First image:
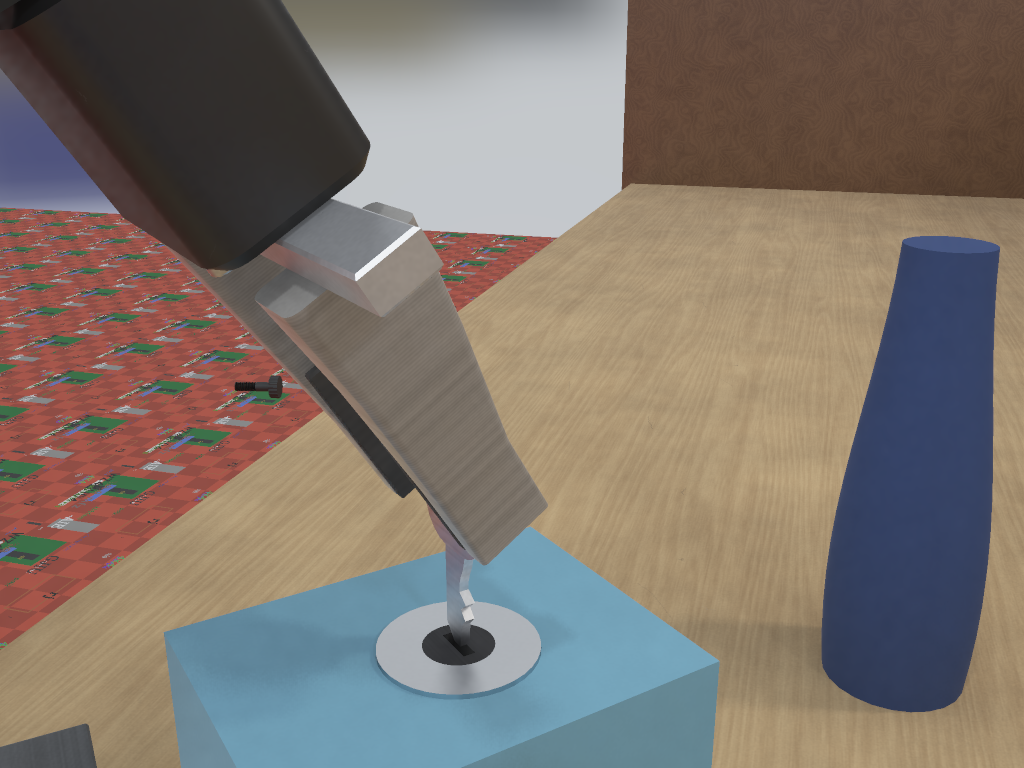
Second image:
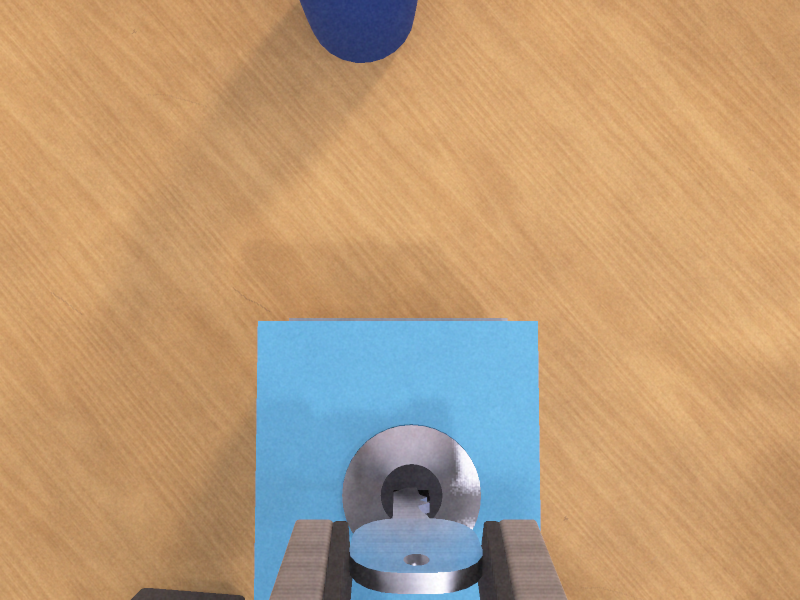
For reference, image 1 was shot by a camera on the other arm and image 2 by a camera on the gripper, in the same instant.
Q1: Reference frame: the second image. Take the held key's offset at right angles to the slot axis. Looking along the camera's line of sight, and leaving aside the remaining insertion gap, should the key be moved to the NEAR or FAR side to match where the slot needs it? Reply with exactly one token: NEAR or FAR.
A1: FAR
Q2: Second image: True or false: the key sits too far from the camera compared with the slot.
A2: False
